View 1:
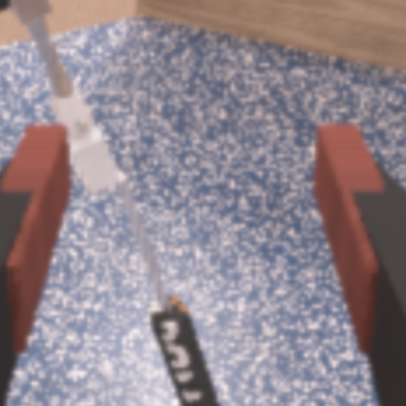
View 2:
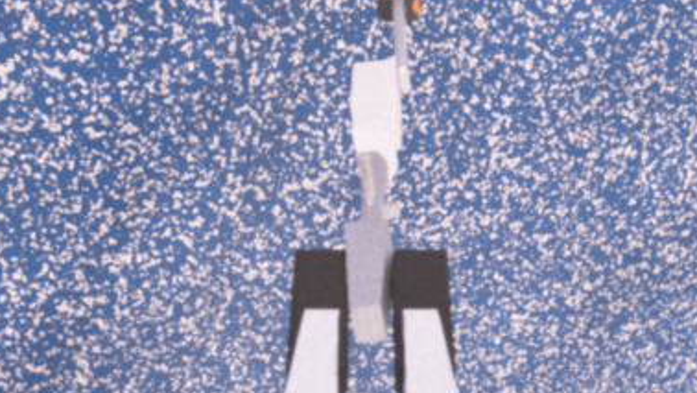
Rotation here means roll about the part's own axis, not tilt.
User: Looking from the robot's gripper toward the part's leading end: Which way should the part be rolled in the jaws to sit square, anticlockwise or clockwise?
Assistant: Clockwise

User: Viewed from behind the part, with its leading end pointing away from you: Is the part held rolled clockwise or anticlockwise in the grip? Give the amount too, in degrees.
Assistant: 7° anticlockwise

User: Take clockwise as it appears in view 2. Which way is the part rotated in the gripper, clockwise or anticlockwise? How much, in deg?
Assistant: 7° anticlockwise

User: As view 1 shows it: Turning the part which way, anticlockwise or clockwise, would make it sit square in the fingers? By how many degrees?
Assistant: 7° clockwise
